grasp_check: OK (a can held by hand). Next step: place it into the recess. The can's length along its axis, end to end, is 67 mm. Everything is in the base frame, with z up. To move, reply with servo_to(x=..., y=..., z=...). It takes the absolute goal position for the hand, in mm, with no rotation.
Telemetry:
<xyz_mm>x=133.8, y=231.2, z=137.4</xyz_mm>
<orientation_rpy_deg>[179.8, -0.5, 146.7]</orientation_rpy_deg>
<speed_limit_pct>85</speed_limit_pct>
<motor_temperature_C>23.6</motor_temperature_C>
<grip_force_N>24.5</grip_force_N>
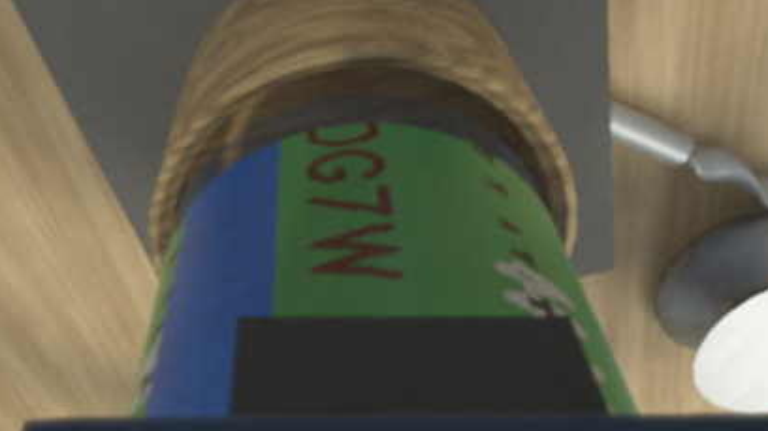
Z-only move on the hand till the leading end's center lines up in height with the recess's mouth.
servo_to(x=133.8, y=231.2, z=135.3)
